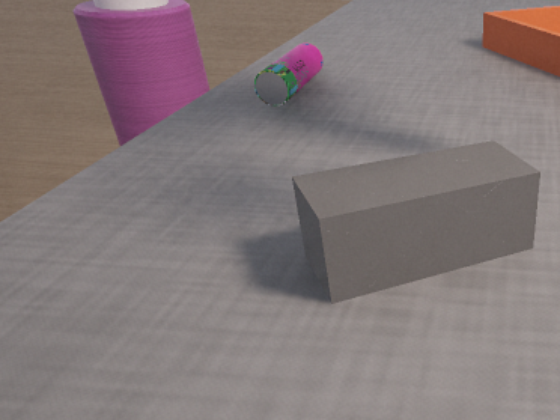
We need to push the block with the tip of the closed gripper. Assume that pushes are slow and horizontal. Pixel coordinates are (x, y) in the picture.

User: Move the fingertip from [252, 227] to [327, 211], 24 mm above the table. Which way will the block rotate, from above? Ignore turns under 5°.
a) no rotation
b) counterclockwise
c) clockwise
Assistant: a

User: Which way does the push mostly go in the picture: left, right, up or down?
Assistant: right
